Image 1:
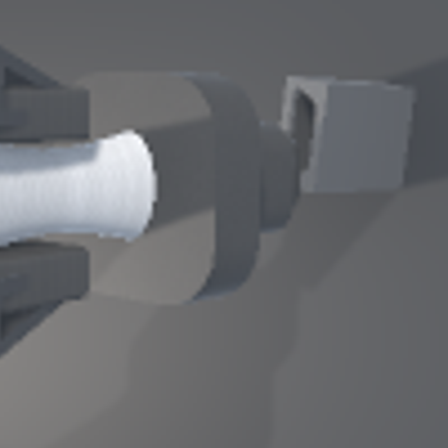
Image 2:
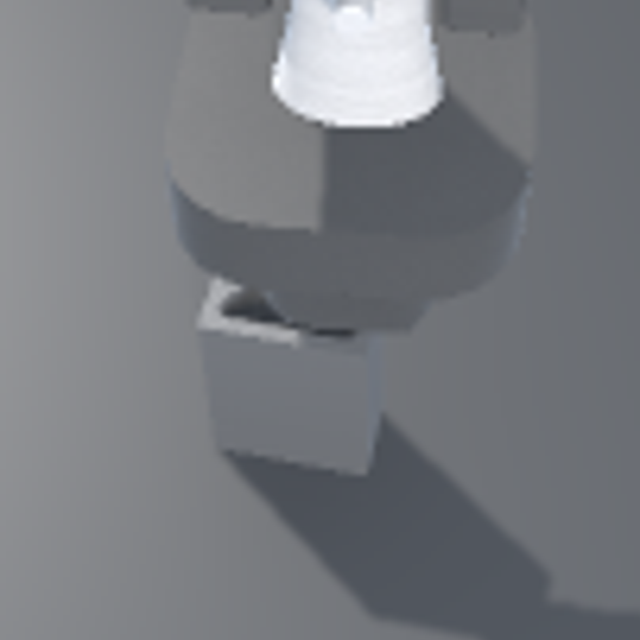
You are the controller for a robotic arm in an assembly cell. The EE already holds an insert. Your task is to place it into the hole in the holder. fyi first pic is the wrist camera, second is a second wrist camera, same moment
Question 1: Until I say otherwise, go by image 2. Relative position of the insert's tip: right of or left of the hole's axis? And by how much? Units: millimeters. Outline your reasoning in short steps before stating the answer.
Tip at (351, 314), hole at (291, 307)
Gap along the axis ≈ 1.1 mm
Pushed straight in, it lands at (351, 319)
Its miss has a component of 59.5 px right
Scale that way ≈ 8.89 px/mm
Offset = 59.5 / 8.89 = 6.7 mm
Answer: Right, 6.7 mm
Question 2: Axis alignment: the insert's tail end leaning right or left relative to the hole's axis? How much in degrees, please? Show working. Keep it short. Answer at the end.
Tip at (351, 314)
50 mm back along its center line: (359, 21)
If it were straight, that would be at (346, 22)
The difference has a component of 13.2 px right
At about 11.02 px/mm, that's 13.2 / 11.02 = 1.2 mm
Its tail end leans asin(1.2 / 50) = 1° that way, so its tip points left
Answer: Right, 1°
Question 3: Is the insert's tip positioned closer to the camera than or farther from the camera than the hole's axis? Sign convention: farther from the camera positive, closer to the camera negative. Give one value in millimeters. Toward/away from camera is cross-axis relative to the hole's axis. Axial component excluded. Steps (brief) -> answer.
Image 2: tip at (351, 314), hole at (291, 307)
Image 1: tip at (290, 173), hole at (300, 134)
Let g be the gap along the axis, d the offset away from image 2's camera, and s the offset to the right in image 2
s ≈ 6.7 mm
In image 2 it looks -1.3 mm out along the axis: 0.52 g + 0.85 d - 0.03 s = -1.3
In image 1 it looks 1.6 mm out along the axis: 0.58 g - 0.81 d - 0.1 s = 1.6
Solving: g = 1.1 mm, d = -2.0 mm
Answer: -2.0
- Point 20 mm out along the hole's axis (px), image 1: (227, 133)
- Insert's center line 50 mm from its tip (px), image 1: (85, 188)
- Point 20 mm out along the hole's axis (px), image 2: (284, 206)
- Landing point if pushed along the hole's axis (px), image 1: (294, 173)
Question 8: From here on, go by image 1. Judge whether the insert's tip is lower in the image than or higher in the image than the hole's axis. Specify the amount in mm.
Lower, 6.9 mm
